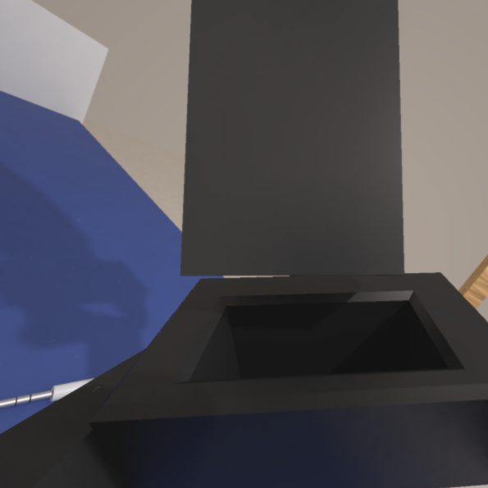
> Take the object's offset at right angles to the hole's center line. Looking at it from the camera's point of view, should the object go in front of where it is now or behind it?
front

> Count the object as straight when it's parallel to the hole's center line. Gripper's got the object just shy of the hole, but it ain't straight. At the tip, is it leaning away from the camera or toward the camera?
Toward

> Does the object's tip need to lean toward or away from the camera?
It needs to lean away from the camera.

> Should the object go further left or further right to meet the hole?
right

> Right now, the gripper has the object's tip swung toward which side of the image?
Left

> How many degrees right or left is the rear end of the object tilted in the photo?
2° right.

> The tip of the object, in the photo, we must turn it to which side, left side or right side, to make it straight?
right
